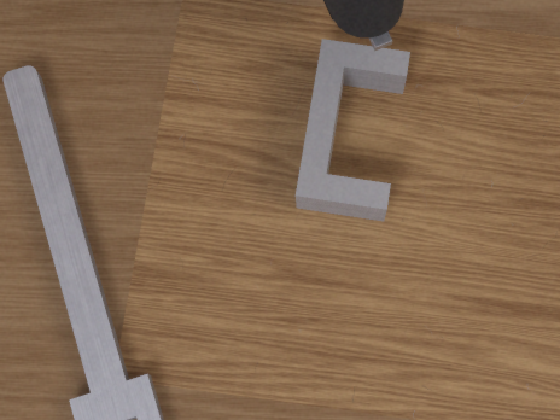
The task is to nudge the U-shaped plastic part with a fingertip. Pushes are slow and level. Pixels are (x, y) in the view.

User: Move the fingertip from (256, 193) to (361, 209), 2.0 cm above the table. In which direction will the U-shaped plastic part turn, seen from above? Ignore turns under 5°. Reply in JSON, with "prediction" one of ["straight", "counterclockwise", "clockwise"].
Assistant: {"prediction": "counterclockwise"}
